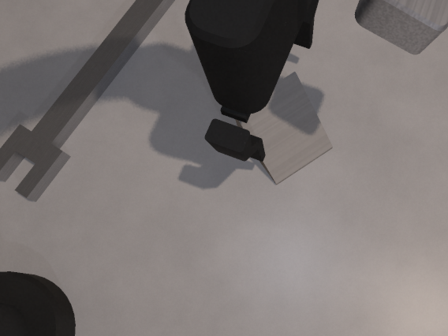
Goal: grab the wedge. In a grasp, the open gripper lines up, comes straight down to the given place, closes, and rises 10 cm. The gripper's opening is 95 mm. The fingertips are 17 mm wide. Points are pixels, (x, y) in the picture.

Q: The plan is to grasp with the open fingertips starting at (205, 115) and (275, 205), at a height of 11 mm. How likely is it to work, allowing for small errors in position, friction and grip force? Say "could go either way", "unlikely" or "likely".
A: unlikely
